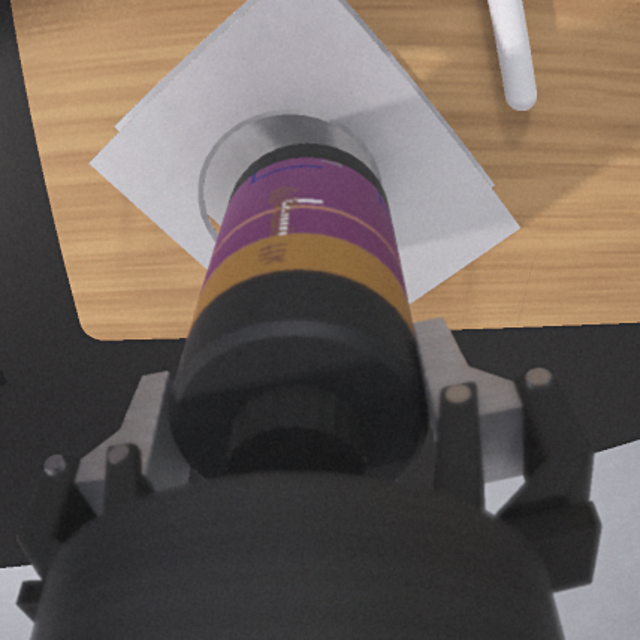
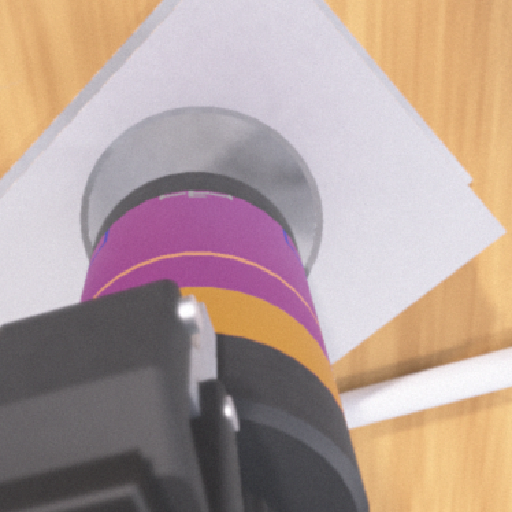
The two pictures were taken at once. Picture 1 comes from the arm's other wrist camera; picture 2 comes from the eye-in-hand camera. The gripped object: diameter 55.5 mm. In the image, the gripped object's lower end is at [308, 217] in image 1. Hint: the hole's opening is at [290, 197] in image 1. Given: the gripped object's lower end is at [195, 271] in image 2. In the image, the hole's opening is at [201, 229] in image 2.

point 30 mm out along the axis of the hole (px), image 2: [198, 280]
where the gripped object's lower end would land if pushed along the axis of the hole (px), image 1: [308, 201]
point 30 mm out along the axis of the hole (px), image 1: [289, 238]
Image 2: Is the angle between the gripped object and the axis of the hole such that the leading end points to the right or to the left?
left
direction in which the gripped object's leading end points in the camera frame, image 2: [-0.02, -0.54, 0.84]
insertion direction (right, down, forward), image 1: [0.00, -0.58, 0.81]
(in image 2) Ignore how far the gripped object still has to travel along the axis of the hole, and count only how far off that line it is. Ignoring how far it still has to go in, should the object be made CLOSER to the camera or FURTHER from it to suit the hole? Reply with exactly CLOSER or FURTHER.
CLOSER
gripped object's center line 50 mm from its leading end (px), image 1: [304, 293]
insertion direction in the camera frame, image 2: [0.02, -0.57, 0.82]
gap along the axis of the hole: 12.5 mm
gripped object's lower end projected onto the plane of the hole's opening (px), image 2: [196, 251]
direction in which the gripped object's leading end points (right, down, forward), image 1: [0.04, -0.55, 0.83]
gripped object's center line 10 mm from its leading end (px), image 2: [195, 288]
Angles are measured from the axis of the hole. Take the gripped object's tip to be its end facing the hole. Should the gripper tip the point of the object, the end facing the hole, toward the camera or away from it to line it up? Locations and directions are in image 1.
Toward the camera
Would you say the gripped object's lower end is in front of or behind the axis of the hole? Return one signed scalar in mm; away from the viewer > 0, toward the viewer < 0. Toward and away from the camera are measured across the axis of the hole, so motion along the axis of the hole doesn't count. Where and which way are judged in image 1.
1.8
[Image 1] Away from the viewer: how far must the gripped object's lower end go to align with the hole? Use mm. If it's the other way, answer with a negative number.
-1.8
